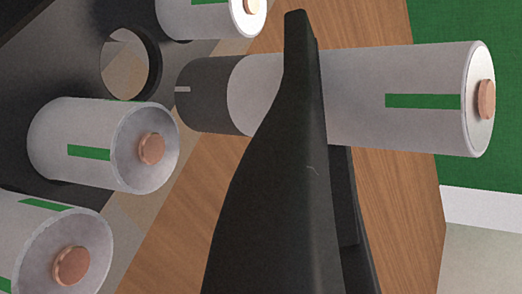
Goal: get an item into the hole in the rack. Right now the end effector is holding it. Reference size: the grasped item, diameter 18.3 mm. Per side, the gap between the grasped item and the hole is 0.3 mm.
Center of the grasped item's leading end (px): [204, 94]
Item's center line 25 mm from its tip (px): [283, 96]
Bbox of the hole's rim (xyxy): [102, 27, 160, 101]
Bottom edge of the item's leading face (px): [204, 132]
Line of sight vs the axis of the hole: 43 degrees
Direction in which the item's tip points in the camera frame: [-0.79, -0.02, 0.61]
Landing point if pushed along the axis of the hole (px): [146, 92]

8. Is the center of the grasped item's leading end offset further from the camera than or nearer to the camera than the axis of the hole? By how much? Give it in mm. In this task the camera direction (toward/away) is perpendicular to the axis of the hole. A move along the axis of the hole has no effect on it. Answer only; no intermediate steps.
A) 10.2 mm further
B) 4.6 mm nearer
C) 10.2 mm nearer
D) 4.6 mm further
D

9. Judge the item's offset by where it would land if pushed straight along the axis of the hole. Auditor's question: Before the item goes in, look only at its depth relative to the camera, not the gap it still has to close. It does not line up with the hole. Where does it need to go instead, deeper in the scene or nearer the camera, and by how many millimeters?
Nearer the camera, 4.6 mm

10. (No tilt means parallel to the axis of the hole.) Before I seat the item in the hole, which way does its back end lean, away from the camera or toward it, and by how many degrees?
Toward the camera, by 10 degrees.

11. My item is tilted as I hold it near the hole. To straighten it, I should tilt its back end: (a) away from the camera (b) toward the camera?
a
